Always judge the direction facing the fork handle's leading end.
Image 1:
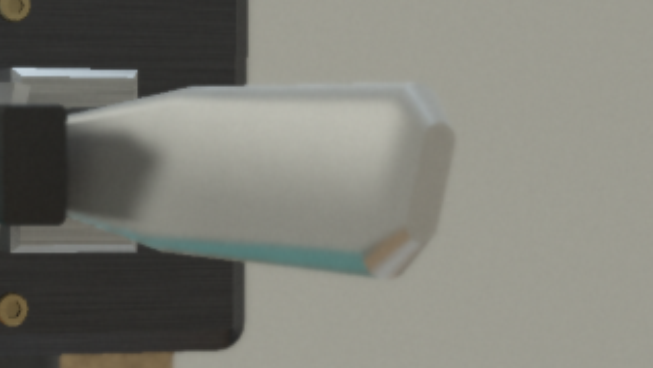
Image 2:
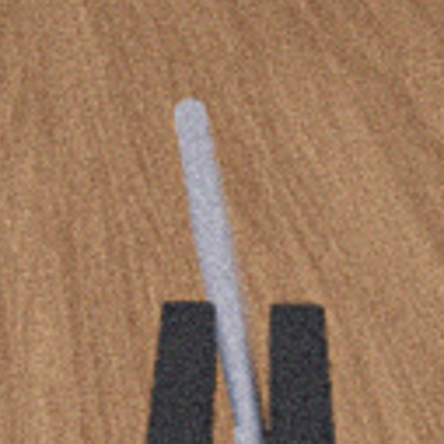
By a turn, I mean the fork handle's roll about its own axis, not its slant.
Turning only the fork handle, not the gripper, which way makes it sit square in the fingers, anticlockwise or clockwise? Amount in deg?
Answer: anticlockwise, 13°

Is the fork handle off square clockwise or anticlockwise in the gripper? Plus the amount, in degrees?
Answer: clockwise, 13°

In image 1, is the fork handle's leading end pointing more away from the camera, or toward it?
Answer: toward
